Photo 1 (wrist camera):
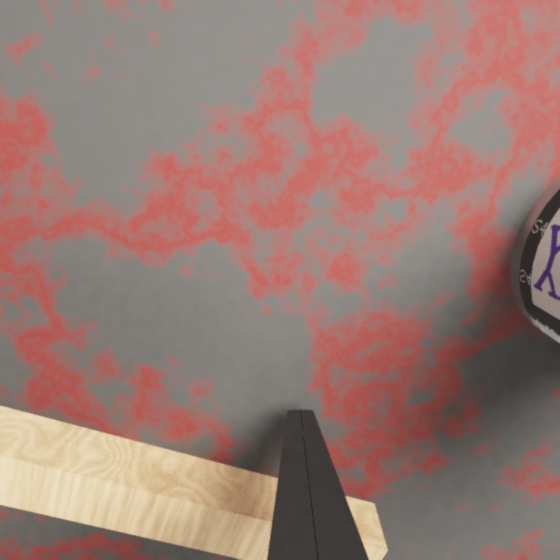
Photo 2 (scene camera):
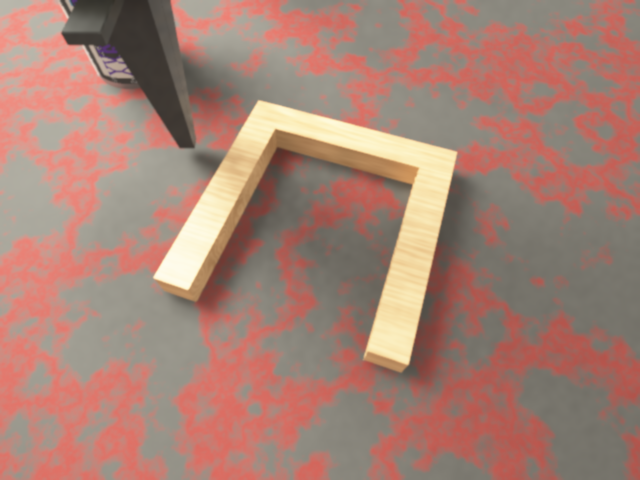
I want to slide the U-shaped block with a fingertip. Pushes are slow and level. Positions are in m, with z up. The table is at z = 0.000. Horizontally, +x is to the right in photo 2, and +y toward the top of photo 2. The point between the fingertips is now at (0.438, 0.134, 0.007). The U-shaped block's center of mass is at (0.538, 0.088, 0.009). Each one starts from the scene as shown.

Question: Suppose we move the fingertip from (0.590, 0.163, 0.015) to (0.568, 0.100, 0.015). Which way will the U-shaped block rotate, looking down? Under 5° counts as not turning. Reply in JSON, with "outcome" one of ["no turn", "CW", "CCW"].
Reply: {"outcome": "CW"}

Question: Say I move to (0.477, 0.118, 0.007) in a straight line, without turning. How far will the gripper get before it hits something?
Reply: About 0.028 m

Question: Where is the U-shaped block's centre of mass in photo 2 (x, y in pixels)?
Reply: (327, 197)

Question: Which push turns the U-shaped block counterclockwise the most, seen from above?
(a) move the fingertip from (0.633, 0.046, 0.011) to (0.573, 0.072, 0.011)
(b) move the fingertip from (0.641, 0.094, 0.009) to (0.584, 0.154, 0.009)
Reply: (b)

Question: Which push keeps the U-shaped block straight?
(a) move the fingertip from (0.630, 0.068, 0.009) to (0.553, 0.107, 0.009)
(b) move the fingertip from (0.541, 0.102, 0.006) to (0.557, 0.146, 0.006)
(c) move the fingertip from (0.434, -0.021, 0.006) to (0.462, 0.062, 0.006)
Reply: (b)

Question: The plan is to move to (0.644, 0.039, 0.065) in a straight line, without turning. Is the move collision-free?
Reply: No
